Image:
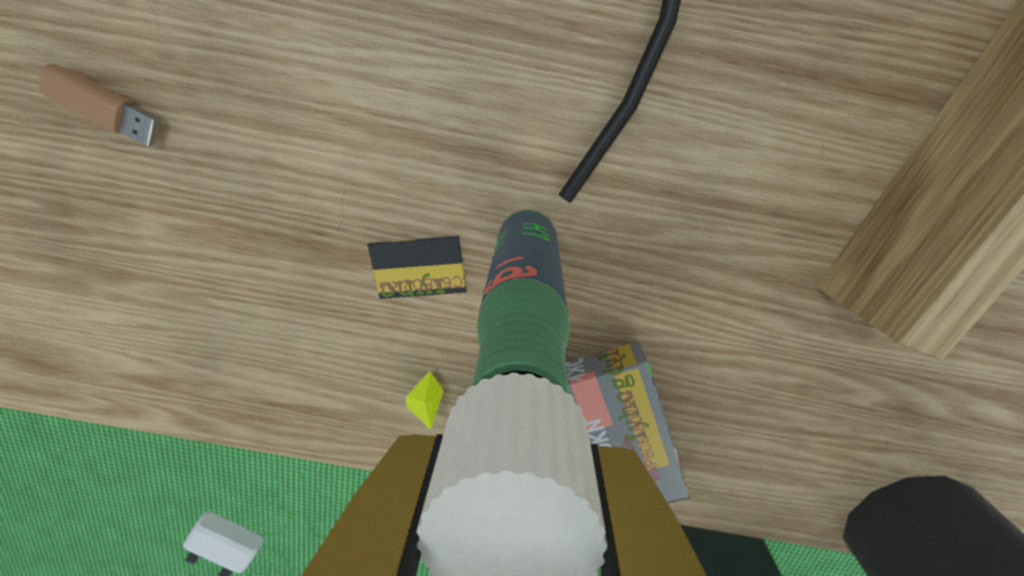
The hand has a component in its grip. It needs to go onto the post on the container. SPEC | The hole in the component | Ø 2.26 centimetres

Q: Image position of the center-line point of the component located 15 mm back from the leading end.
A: (513, 494)

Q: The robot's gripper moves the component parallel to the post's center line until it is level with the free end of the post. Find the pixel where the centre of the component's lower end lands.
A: (518, 405)

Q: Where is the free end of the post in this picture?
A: (519, 405)

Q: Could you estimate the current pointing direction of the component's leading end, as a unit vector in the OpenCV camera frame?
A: [0.04, -0.35, 0.93]

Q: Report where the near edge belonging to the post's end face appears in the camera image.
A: (521, 364)

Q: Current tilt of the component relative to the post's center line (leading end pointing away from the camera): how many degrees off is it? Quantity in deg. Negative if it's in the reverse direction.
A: 2

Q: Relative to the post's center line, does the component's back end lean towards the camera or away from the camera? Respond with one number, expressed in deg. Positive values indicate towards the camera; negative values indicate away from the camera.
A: 2

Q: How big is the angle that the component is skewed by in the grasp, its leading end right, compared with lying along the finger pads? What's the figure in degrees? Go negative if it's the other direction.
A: 0

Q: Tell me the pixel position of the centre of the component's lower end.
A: (516, 434)

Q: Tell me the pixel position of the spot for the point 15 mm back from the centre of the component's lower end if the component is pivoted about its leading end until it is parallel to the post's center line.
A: (513, 497)

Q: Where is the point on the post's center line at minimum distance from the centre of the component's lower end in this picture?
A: (517, 434)

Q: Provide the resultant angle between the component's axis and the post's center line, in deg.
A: 2
